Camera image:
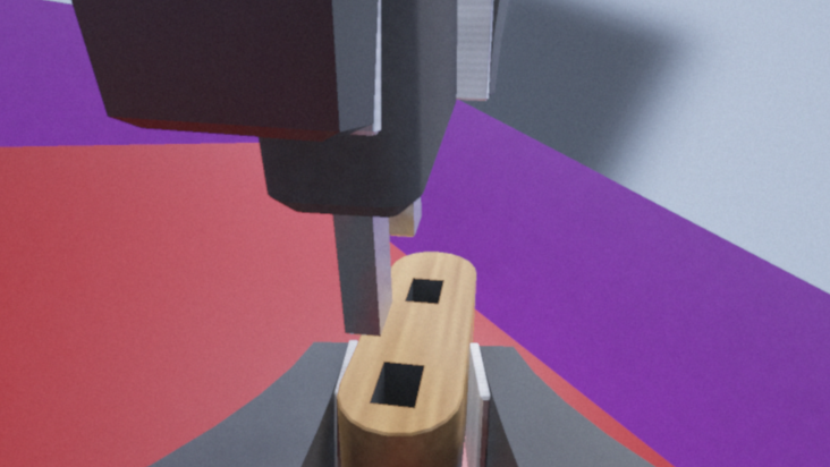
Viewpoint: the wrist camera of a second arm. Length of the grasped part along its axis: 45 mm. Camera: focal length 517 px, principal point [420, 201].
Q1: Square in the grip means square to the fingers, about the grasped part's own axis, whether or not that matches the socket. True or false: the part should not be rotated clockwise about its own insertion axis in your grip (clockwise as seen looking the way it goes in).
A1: False
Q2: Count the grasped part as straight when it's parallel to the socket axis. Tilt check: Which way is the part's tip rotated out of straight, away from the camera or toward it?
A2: The tip is rotated 5° away from the camera.
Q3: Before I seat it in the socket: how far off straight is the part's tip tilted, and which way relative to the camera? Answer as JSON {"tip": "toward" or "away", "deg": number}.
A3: {"tip": "away", "deg": 5}
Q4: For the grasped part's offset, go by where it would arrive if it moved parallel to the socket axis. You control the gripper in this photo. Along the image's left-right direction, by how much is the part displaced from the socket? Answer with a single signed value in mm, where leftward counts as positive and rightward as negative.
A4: +3.1 mm
